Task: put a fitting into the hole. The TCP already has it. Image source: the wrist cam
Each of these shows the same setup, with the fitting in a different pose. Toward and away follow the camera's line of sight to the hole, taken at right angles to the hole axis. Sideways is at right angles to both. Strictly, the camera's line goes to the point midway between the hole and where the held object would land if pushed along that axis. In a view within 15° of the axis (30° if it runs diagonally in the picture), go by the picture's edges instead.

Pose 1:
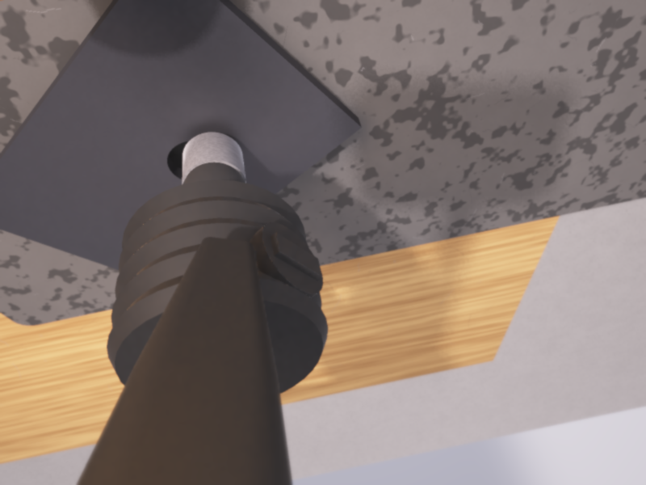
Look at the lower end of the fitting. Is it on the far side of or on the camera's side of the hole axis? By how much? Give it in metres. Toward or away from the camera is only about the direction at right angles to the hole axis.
0.0067 m to the camera's side
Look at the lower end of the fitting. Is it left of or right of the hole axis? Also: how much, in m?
0.0055 m right

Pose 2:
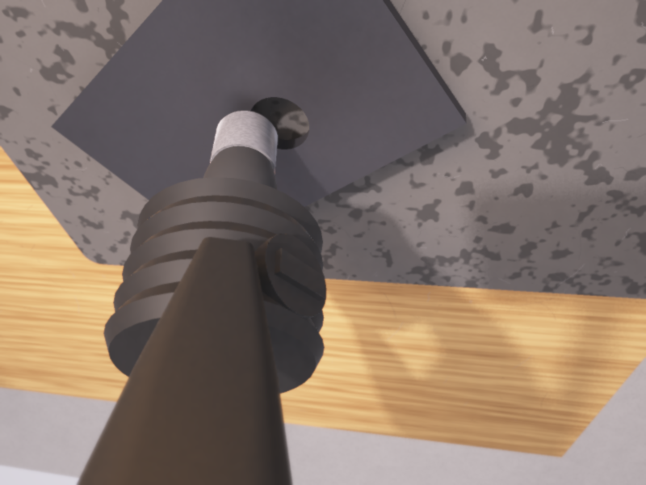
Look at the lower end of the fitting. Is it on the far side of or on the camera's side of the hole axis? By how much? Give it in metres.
0.0061 m to the far side
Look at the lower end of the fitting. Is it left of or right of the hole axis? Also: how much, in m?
0.0083 m left

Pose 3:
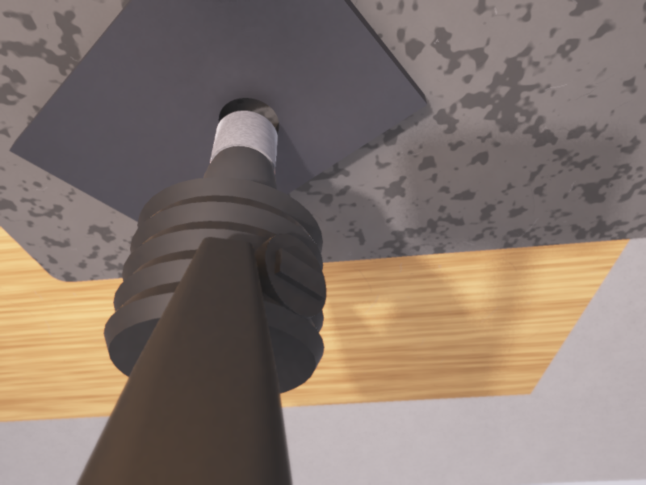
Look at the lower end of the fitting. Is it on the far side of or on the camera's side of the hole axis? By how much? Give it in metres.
0.0000 m
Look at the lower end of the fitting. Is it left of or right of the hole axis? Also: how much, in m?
0.0000 m

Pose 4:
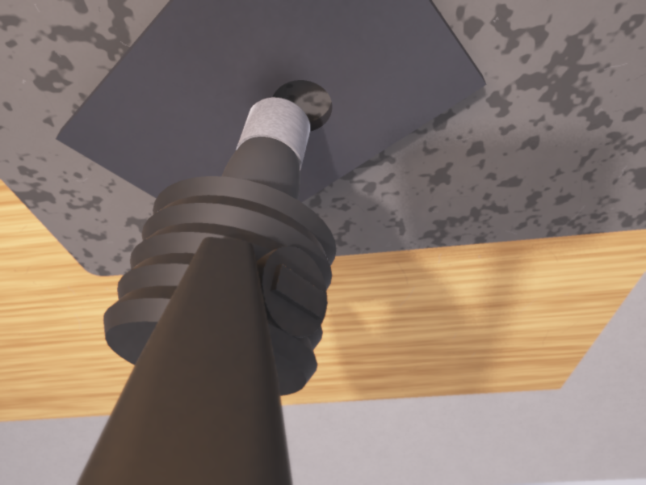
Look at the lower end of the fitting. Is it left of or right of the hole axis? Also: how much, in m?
0.0068 m left

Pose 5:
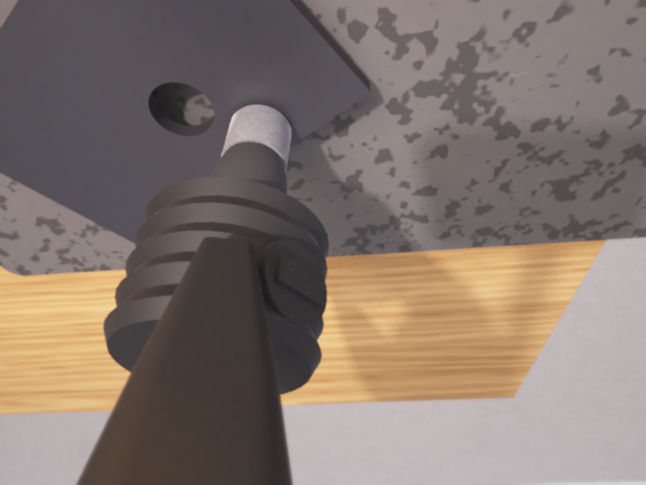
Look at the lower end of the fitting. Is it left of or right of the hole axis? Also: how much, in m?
0.0257 m right

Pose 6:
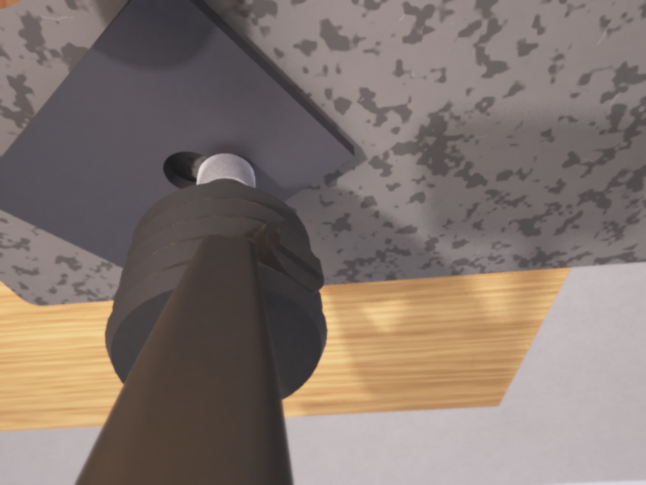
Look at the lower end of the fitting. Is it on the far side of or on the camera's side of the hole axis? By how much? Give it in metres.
0.0065 m to the camera's side
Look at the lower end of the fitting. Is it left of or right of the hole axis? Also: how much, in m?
0.0124 m right
